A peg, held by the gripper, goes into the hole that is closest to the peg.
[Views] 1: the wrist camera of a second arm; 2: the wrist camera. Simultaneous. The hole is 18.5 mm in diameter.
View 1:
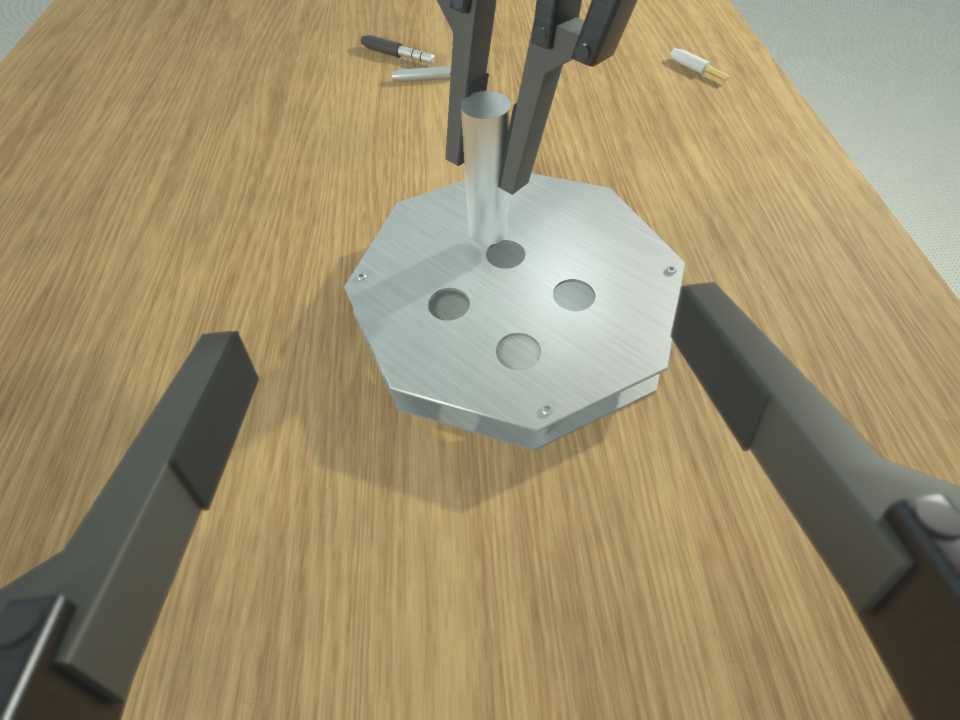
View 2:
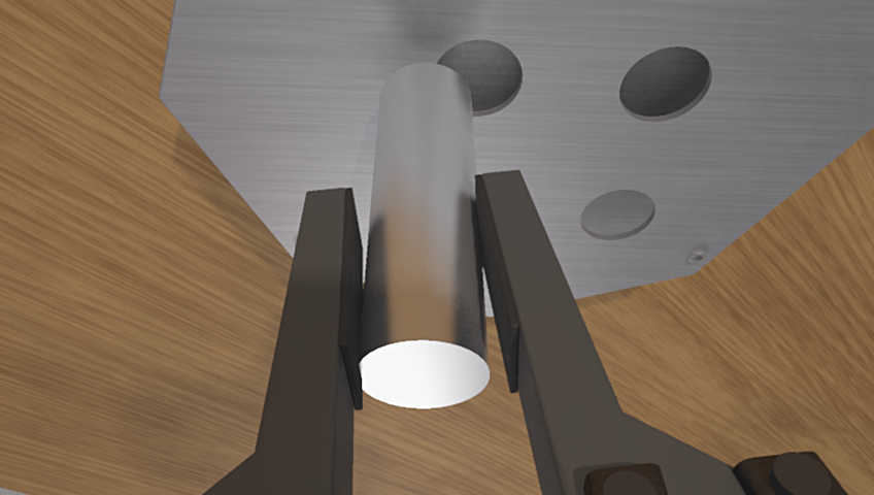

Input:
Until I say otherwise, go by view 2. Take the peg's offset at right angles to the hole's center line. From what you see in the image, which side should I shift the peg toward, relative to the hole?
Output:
The right
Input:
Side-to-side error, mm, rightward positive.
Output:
-10 mm
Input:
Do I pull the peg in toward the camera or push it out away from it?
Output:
Push it out away from the camera, 1 mm.
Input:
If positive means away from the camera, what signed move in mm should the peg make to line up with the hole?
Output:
+1 mm
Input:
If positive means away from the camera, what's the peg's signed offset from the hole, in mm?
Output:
-1 mm
